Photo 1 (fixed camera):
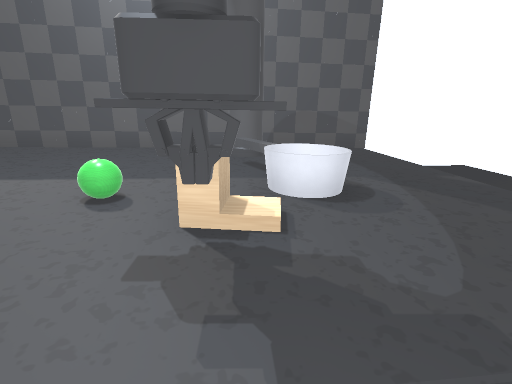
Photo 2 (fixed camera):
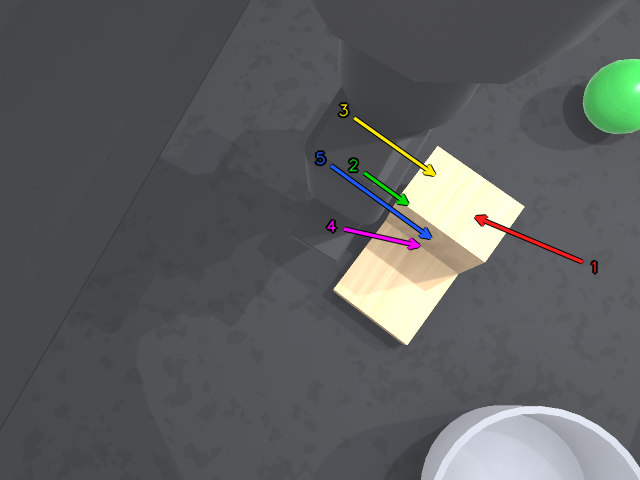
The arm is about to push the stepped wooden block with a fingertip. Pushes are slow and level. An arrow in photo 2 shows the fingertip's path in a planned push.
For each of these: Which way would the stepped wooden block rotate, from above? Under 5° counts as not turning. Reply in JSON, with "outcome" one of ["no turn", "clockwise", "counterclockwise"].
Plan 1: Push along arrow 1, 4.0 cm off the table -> {"outcome": "counterclockwise"}
